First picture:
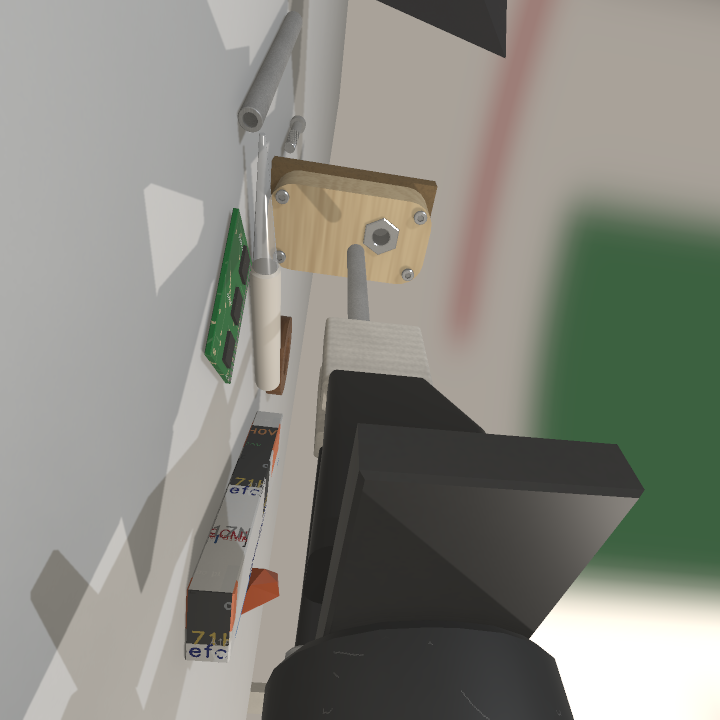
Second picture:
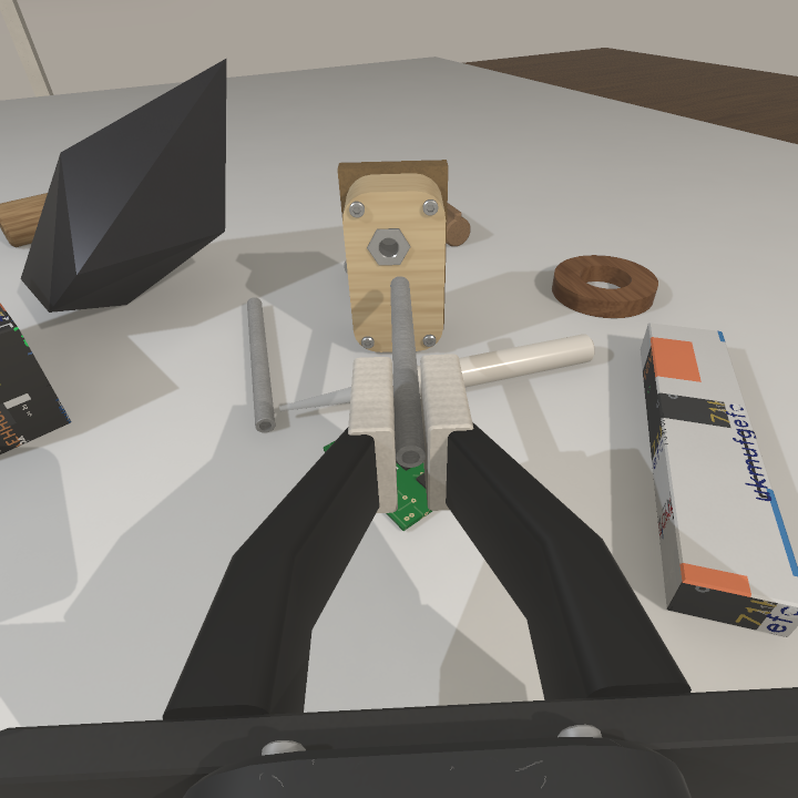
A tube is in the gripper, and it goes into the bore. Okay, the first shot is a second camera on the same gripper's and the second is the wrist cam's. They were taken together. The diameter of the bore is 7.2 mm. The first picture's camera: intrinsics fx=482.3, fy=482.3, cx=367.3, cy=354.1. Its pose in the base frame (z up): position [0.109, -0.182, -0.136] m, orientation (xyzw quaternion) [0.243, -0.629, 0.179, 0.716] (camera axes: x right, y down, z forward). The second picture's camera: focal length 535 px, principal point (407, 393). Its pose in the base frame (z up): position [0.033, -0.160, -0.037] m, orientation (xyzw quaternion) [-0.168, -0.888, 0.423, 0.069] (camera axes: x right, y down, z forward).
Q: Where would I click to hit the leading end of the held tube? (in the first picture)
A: (355, 252)
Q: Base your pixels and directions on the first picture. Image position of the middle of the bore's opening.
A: (381, 237)
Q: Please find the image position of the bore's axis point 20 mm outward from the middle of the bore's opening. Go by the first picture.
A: (382, 257)
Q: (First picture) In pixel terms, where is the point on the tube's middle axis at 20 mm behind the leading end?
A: (356, 275)
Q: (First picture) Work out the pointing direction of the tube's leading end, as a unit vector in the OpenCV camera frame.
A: [-0.04, -0.60, 0.80]
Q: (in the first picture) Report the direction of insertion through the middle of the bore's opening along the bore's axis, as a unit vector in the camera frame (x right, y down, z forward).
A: [0.00, -0.58, 0.81]
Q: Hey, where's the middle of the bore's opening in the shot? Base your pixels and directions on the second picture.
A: (388, 248)
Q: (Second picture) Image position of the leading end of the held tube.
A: (399, 285)
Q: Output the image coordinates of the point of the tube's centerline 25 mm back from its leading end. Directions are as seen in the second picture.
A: (402, 319)
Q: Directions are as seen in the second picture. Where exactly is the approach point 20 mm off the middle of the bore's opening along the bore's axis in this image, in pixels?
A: (388, 273)
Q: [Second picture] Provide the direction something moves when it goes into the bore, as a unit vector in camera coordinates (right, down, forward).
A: [-0.02, -0.63, 0.77]
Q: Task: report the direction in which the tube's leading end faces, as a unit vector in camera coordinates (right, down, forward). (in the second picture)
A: [-0.04, -0.60, 0.80]
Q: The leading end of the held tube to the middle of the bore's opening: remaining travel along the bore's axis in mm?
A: 9.8 mm
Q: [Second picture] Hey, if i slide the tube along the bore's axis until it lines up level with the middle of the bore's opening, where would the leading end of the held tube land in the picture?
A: (399, 272)
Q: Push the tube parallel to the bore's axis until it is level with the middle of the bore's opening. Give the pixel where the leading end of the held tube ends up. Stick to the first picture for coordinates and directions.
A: (356, 242)
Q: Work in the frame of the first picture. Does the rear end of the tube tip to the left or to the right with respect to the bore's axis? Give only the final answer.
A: right
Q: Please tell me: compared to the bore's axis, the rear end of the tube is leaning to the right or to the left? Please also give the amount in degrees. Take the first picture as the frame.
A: 2 degrees right
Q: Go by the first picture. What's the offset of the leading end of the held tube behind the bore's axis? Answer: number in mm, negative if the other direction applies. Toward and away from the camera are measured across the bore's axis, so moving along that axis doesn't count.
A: 2.0
